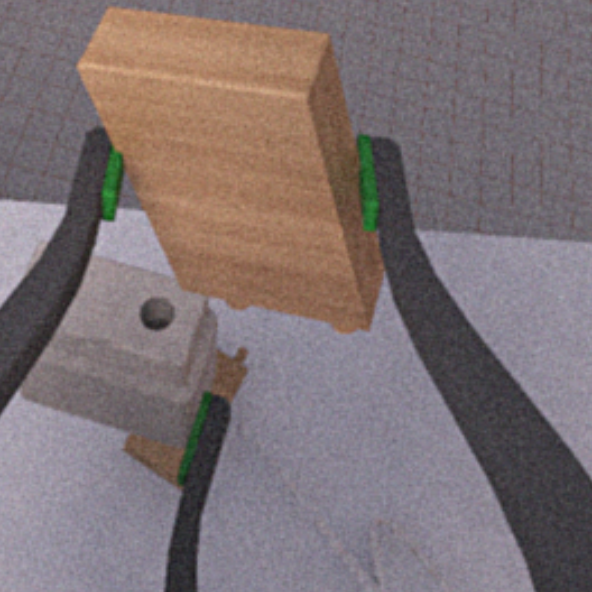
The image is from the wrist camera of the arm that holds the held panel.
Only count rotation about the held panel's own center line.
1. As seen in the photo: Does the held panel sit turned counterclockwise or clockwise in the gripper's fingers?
Clockwise
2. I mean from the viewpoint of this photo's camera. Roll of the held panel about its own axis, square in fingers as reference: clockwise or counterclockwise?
Clockwise
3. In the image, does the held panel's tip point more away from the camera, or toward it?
Away
